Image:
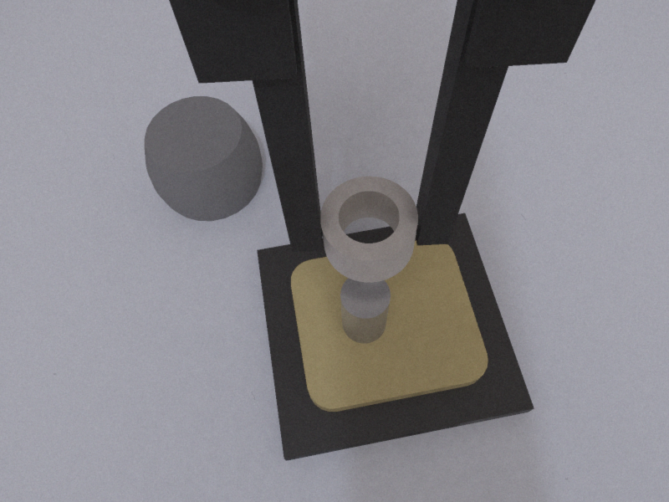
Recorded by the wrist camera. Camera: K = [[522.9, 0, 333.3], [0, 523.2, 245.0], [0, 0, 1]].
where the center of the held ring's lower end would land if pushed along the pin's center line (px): (368, 252)
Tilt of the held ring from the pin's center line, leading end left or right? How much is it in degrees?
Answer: 1.4 deg right
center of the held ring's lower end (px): (368, 241)
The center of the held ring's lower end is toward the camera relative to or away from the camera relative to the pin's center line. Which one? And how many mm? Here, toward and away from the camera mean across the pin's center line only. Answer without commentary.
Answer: 18.5 mm away
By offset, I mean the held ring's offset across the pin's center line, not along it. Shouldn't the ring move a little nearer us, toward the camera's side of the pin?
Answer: Yes
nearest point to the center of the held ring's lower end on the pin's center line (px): (365, 285)
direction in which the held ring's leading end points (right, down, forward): [0.06, 0.46, 0.89]
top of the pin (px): (365, 294)
